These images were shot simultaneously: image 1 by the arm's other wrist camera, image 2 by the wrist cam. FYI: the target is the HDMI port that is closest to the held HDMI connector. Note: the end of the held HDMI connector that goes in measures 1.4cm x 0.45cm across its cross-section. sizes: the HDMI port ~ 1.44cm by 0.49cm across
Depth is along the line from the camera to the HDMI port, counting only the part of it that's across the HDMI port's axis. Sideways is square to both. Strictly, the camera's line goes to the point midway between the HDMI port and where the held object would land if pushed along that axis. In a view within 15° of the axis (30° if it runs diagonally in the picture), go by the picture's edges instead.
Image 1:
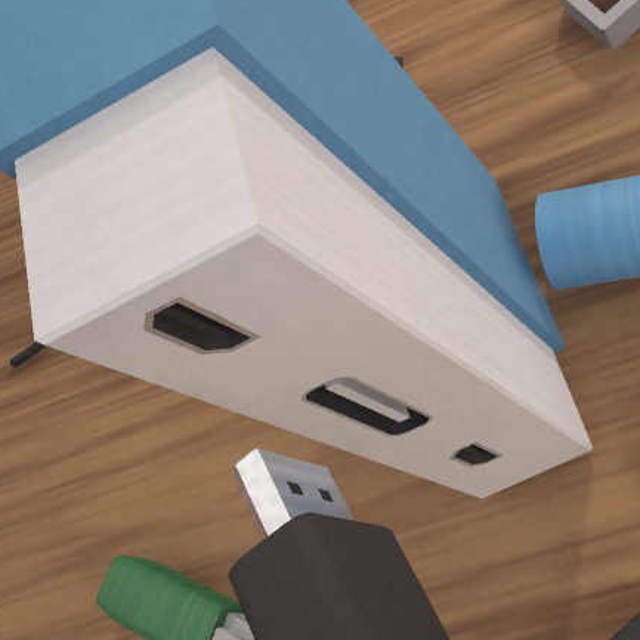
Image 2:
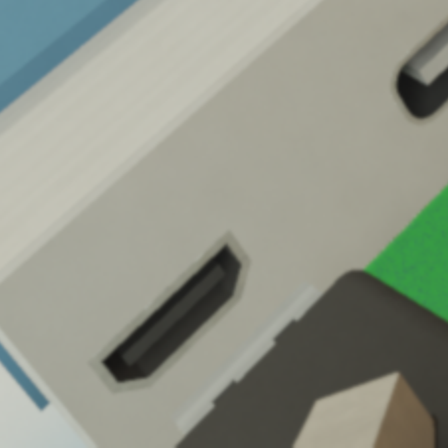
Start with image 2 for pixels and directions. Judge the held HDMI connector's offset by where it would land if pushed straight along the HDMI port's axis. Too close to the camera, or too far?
Too close.

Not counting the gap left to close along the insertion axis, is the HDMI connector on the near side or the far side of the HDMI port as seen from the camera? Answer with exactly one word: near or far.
near

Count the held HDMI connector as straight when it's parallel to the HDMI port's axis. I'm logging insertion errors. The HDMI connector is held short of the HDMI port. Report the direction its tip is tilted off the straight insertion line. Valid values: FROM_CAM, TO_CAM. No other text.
FROM_CAM
